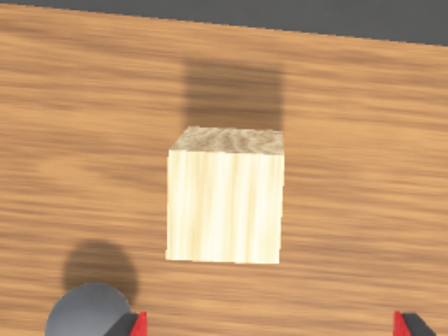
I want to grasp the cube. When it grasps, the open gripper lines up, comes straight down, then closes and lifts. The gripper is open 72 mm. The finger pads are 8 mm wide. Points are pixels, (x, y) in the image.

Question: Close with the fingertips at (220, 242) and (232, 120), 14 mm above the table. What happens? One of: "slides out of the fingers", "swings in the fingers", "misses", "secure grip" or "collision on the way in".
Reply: secure grip
